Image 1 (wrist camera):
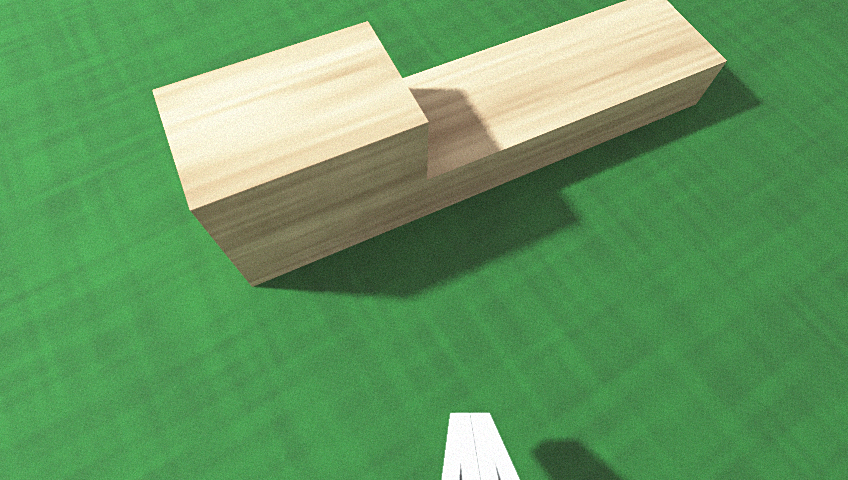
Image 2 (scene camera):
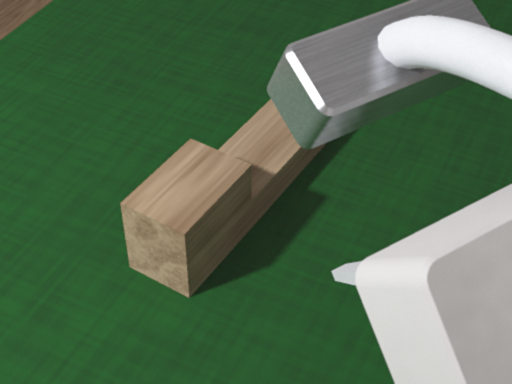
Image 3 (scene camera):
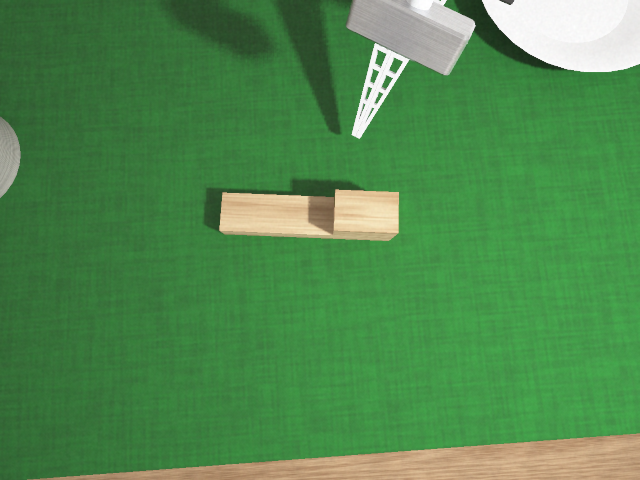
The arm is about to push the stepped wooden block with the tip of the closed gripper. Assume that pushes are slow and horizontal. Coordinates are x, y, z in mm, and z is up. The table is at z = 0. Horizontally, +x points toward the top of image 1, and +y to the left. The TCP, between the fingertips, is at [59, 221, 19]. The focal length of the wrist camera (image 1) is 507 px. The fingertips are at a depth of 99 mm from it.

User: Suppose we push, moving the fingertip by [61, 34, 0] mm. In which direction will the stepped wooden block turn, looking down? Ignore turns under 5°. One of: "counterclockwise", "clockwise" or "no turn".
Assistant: clockwise

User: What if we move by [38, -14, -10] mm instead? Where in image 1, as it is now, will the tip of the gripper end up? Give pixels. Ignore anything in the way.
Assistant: [517, 262]
